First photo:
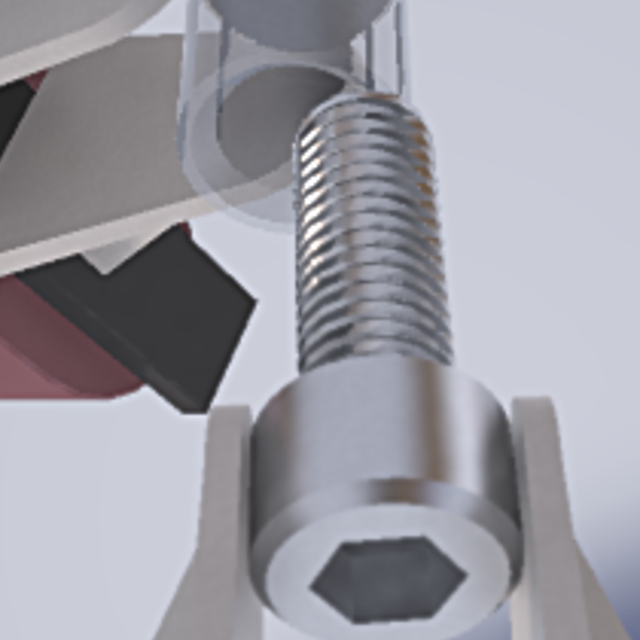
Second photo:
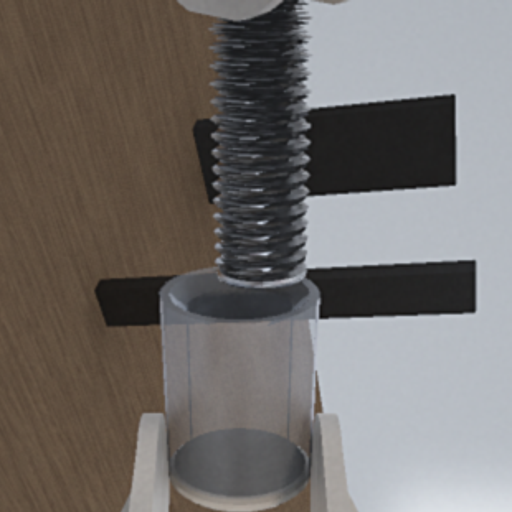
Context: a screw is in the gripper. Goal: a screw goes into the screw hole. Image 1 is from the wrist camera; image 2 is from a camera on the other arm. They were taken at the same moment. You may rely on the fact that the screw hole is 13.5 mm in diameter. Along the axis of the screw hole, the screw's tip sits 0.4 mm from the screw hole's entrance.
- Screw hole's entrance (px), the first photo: (295, 146)
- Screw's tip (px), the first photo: (363, 144)
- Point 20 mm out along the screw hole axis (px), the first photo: (293, 320)
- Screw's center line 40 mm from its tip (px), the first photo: (384, 516)
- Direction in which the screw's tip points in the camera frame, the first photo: [-0.04, -0.78, 0.63]
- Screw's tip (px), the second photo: (261, 275)
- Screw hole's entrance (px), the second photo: (239, 292)
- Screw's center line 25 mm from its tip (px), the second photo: (260, 64)
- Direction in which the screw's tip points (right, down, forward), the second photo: [0.02, 0.86, 0.51]
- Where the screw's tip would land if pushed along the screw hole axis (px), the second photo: (261, 278)
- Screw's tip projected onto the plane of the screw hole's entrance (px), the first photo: (363, 141)

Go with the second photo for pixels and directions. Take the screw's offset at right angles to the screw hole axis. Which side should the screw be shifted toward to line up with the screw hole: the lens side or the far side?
the lens side

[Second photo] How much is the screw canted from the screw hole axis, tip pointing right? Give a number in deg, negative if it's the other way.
0.9

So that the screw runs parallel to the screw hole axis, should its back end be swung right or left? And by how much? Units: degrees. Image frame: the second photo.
Right, 0.9°

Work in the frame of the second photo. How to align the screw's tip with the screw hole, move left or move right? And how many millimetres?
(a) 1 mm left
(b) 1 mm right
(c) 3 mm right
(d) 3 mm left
d

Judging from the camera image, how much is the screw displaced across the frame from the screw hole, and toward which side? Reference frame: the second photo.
3 mm toward the right

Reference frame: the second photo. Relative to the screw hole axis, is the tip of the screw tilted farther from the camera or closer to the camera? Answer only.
Closer

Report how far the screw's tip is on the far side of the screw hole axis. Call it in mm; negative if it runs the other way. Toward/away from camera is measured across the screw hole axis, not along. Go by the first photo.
-1

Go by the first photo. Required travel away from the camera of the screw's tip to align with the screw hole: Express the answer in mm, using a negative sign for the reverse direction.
1

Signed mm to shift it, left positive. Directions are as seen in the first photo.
6 mm

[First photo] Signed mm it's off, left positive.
-6 mm
